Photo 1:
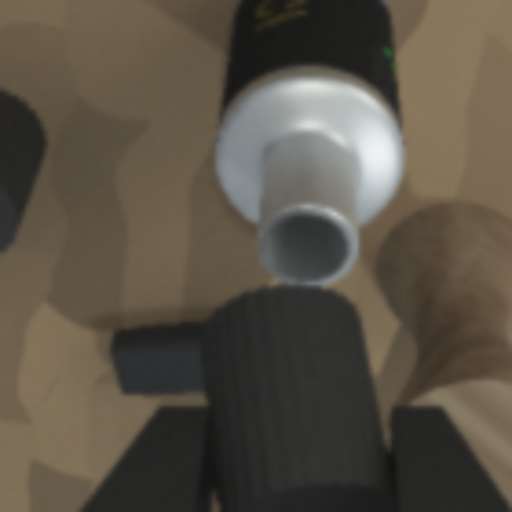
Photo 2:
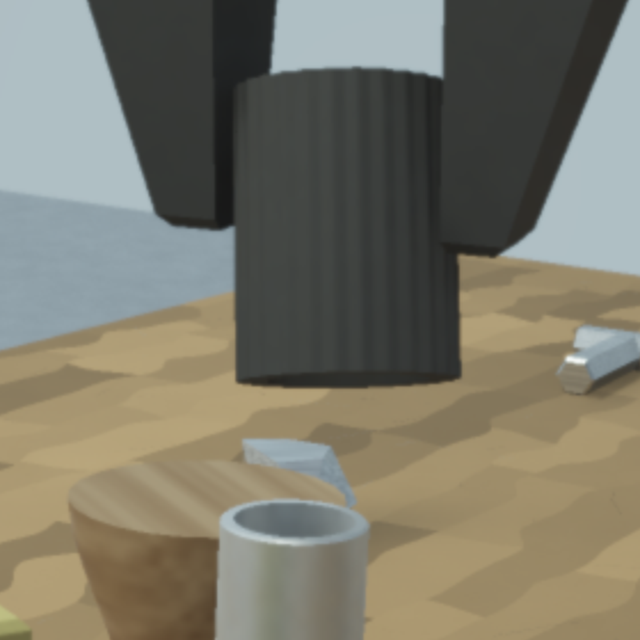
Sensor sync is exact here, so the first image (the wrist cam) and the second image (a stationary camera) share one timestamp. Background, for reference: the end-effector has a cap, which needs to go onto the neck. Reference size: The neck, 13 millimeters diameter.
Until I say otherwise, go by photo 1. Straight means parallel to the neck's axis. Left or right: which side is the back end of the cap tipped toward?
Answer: Right
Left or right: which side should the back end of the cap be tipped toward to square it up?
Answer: Left
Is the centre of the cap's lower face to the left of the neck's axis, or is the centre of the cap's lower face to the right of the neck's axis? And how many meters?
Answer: Left, 0.0029 m
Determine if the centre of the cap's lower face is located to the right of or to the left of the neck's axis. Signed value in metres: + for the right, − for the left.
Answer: -0.0029
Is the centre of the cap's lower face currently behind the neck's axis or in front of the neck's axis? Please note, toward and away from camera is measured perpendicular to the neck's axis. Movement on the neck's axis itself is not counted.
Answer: Behind
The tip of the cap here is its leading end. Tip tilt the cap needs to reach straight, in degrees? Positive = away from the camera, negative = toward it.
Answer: +15°
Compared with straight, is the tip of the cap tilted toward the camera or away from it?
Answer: The tip is tilted 15° toward the camera.
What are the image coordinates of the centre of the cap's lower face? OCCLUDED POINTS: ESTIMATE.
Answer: [280, 332]
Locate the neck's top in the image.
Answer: [307, 249]
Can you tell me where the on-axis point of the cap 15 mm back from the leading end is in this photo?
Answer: [297, 438]
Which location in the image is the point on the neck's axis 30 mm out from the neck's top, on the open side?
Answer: [303, 412]
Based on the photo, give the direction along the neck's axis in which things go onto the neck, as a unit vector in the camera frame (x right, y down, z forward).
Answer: [0.00, -0.64, 0.77]
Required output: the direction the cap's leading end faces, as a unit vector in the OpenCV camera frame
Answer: [-0.15, -0.82, 0.56]
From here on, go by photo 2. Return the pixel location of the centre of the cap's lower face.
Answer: [348, 380]
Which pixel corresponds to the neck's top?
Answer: [294, 519]
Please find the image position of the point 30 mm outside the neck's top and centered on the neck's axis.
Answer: [309, 179]
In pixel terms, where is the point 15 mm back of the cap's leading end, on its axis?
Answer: [345, 210]
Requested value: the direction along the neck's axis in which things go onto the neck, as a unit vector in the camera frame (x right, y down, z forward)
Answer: [-0.05, 0.99, 0.14]
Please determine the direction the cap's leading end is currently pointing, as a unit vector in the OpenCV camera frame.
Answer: [0.02, 0.99, -0.16]
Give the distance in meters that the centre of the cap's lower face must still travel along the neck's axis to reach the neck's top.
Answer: 0.0120 m
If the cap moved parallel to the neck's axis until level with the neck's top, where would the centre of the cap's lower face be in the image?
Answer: [342, 512]
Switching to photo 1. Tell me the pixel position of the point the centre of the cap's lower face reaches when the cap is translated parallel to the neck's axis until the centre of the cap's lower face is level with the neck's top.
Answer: [283, 273]
